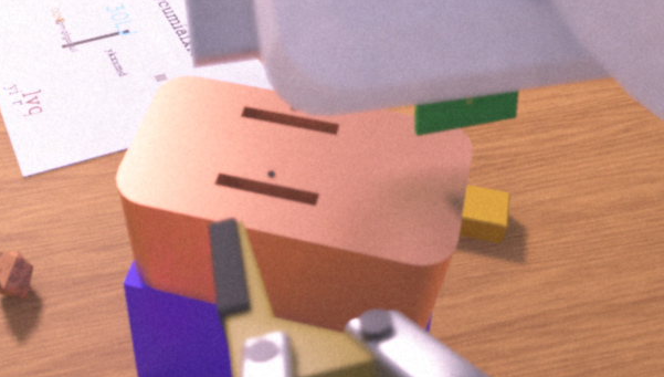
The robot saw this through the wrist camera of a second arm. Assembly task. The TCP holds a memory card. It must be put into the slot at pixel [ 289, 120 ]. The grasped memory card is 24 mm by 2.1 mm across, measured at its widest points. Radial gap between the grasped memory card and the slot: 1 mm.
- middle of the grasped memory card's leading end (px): (465, 125)
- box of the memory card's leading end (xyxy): [414, 114, 516, 136]
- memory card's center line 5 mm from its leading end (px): (465, 107)
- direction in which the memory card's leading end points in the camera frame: [0.17, 0.77, 0.62]
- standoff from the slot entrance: 10 mm
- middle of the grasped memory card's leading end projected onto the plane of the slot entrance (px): (456, 152)
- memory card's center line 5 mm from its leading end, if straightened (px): (469, 111)
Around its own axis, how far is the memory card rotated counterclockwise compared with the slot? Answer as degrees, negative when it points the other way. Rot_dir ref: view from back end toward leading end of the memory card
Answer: +23
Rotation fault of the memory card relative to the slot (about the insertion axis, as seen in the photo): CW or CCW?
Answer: CCW
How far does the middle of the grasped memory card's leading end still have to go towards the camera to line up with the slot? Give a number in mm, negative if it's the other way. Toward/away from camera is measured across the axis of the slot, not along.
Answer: -3
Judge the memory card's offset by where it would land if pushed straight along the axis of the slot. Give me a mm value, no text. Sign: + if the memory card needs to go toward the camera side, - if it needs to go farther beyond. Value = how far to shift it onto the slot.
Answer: -3
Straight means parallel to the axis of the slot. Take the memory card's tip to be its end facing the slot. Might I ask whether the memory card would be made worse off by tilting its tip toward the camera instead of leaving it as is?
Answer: Yes
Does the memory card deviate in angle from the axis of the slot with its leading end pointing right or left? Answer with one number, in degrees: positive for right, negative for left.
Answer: +10
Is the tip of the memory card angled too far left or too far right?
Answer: Too far right
